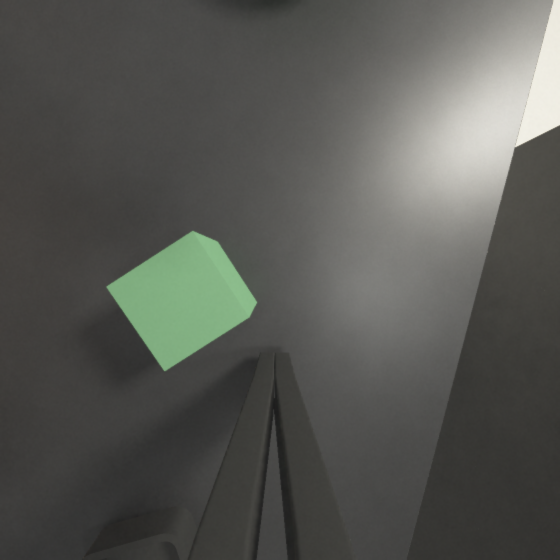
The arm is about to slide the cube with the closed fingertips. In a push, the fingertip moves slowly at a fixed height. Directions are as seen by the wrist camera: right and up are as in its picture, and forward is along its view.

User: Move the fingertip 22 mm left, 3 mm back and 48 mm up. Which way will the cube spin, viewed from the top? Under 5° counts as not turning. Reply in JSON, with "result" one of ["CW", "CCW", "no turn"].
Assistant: {"result": "CCW"}

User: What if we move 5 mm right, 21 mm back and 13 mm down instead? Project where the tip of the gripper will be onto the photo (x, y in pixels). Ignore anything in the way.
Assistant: (282, 411)

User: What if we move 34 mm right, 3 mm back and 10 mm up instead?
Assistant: (332, 355)
